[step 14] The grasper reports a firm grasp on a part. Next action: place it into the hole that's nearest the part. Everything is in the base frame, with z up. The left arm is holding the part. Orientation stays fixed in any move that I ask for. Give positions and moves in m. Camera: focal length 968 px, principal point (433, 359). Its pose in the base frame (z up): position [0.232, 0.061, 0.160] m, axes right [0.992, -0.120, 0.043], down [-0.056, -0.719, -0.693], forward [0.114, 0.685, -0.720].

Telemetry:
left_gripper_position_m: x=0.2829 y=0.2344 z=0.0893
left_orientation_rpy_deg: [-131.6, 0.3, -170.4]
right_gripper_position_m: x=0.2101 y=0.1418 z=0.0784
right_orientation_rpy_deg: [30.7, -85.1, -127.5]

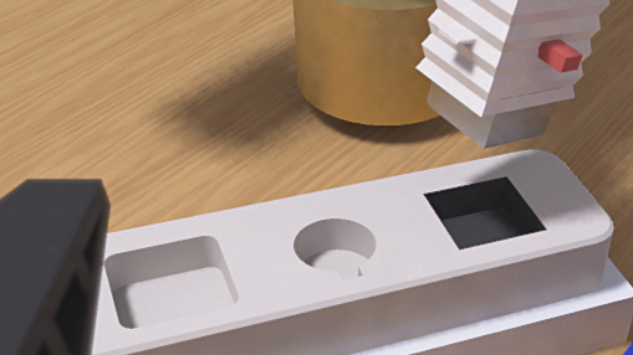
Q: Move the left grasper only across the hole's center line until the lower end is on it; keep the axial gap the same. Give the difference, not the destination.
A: x=0.0003 y=-0.0063 z=0.0000

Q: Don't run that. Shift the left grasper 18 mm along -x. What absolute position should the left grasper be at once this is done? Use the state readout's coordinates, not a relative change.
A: x=0.2649 y=0.2344 z=0.0893
